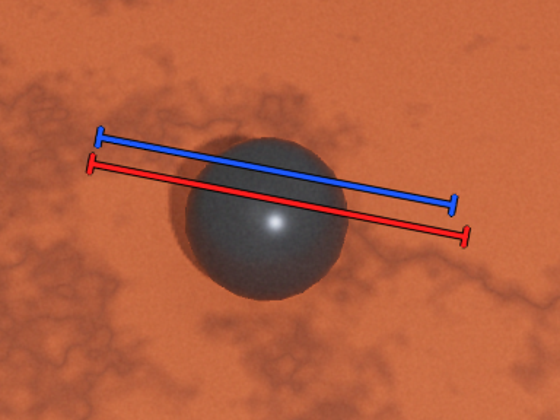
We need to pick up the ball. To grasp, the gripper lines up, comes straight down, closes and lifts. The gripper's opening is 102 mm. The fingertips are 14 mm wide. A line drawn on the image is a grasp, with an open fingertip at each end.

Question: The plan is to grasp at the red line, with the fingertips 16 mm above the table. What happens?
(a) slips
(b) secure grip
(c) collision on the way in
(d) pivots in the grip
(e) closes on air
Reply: b
